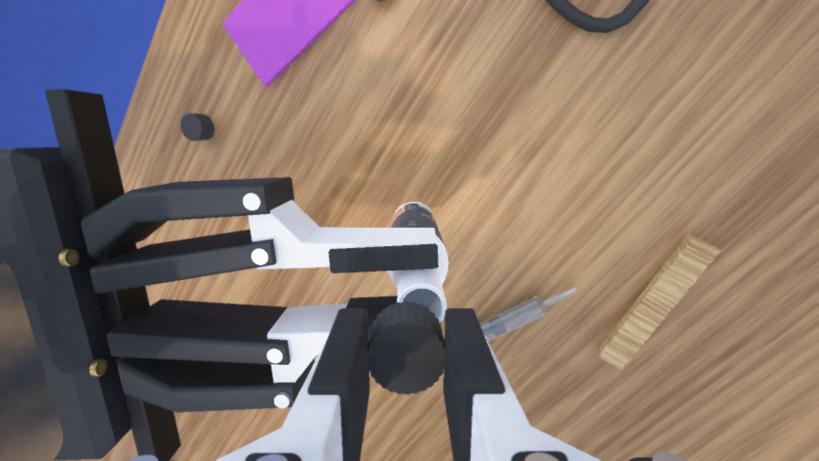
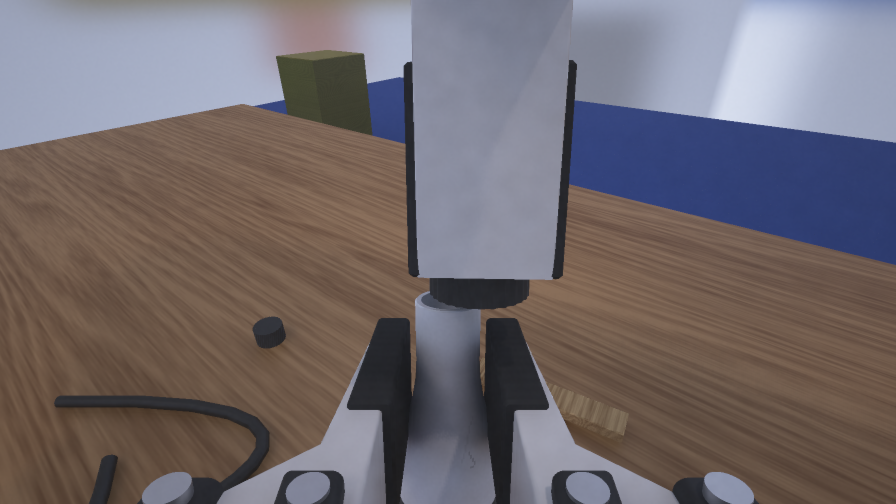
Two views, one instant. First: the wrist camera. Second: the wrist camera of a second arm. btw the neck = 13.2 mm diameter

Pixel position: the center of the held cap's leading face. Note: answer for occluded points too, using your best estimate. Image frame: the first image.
(406, 334)
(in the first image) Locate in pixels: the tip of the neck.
(421, 307)
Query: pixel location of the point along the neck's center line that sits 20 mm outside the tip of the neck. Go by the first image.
(425, 346)
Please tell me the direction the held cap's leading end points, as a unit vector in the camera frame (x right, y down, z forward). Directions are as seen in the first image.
[-0.01, -0.23, 0.97]
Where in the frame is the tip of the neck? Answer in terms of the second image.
(447, 299)
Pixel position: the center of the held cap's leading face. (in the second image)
(478, 291)
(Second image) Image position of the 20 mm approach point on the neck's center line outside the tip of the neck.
(447, 199)
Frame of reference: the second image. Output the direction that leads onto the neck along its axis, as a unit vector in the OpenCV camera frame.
[0.00, 0.97, 0.24]
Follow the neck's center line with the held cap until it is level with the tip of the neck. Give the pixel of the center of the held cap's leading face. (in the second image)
(478, 307)
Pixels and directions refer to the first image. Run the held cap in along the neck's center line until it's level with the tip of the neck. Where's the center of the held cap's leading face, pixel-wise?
(406, 328)
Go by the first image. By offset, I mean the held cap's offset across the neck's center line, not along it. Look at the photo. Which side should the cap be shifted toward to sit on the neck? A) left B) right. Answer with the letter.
B
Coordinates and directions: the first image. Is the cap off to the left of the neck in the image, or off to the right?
It's off to the left.
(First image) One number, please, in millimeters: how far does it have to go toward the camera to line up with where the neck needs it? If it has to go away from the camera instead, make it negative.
+5.9 mm
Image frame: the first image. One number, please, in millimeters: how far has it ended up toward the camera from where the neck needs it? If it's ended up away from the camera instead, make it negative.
-5.9 mm
